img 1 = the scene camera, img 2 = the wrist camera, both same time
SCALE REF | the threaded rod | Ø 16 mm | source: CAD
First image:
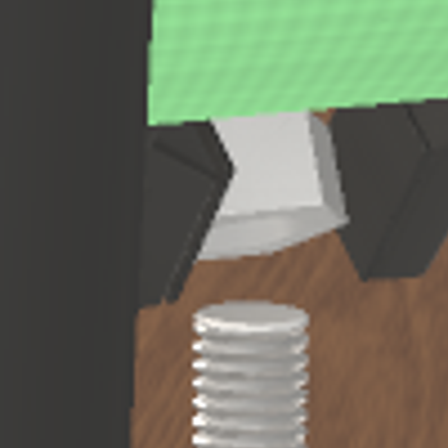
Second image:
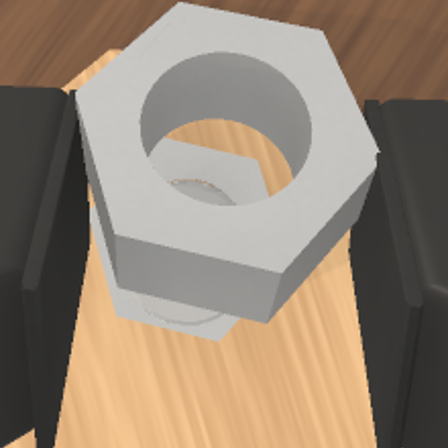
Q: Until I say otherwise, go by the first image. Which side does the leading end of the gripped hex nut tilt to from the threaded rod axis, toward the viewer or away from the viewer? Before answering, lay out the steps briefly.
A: If it were straight, the gripped hex nut would be seen about 80° from end-on
It's seen about 103° from end-on
Its rear end leans 103 - 80 = 23° away from the viewer, so its leading end points toward the viewer
So: Toward

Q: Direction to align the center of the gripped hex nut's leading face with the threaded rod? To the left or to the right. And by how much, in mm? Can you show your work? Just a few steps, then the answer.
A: Leading end at (245, 234), threaded rod at (251, 313)
Gap along the axis ≈ 9.2 mm
Pushed straight on, it lands at (244, 301)
Its miss has a component of 7.5 px to the left
Scale that way ≈ 7.37 px/mm
Offset = 7.5 / 7.37 = 1.0 mm
So: Right, 1.0 mm

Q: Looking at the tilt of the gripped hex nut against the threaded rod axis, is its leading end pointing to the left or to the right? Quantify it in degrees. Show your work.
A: Leading end at (245, 234)
10 mm back along its center line: (233, 164)
If it were straight, that would be at (247, 162)
The difference has a component of 13.8 px to the left
At about 7.32 px/mm, that's 13.8 / 7.32 = 1.9 mm
Its rear end leans asin(1.9 / 10) = 11° that way, so its leading end points to the right
So: Right, 11 degrees

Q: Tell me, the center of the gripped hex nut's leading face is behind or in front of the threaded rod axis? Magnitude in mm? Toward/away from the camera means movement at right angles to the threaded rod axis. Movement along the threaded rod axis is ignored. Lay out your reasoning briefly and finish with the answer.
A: Leading end at (245, 234), threaded rod at (251, 313)
Gap along the axis ≈ 9.2 mm
Pushed straight on, it lands at (244, 301)
Its miss has a component of 11.6 px away from the viewer
Scale that way ≈ 1.45 px/mm
Offset = 11.6 / 1.45 = 8.0 mm
So: Behind, 8.0 mm
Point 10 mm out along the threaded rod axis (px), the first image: (253, 239)
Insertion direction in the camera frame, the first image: [-0.02, 0.99, 0.11]
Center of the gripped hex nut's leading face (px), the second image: (217, 187)
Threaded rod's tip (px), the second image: (187, 253)
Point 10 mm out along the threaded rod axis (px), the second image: (187, 261)
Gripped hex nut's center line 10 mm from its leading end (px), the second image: (223, 142)
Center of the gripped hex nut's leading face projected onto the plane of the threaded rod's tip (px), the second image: (215, 186)

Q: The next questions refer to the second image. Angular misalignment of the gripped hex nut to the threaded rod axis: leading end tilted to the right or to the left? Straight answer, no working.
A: Left

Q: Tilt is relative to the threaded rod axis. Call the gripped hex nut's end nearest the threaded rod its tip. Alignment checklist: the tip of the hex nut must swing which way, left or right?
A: right
